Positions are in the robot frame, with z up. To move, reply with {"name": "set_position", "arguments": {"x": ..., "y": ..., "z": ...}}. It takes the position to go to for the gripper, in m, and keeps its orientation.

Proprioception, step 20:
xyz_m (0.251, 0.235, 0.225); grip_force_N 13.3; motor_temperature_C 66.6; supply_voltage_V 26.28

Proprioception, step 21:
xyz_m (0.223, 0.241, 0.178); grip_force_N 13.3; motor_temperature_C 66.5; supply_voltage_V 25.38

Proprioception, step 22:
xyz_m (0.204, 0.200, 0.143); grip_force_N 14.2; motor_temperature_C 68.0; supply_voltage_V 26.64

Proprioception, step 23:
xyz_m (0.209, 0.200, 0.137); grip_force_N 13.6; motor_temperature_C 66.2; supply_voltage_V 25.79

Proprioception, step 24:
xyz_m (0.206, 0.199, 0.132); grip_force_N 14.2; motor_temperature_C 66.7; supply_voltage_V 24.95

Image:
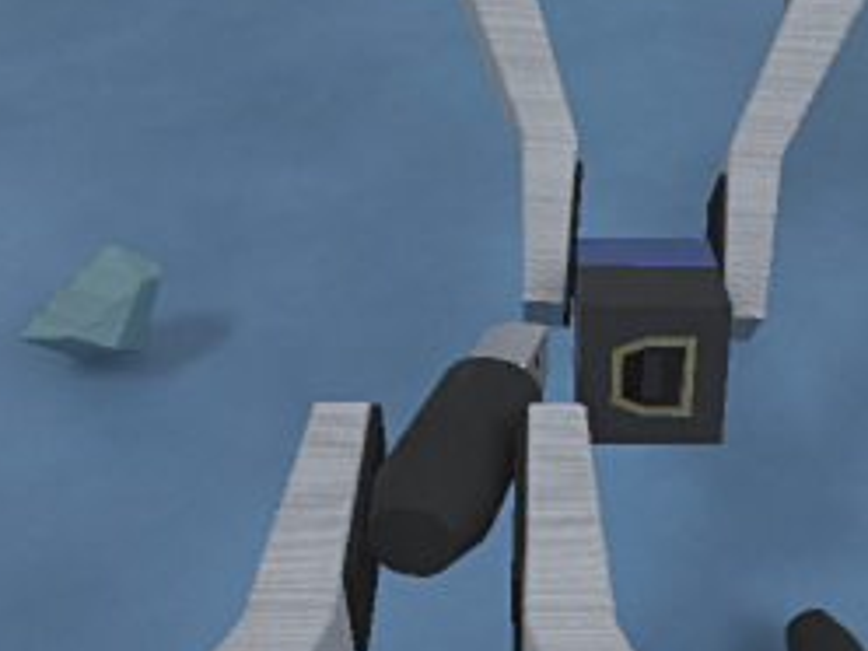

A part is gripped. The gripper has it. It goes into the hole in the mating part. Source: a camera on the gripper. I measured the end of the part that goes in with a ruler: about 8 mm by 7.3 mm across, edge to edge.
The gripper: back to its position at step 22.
{"name": "set_position", "arguments": {"x": 0.204, "y": 0.200, "z": 0.143}}
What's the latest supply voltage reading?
24.95 V
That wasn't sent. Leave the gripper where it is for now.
{"name": "set_position", "arguments": {"x": 0.206, "y": 0.199, "z": 0.132}}
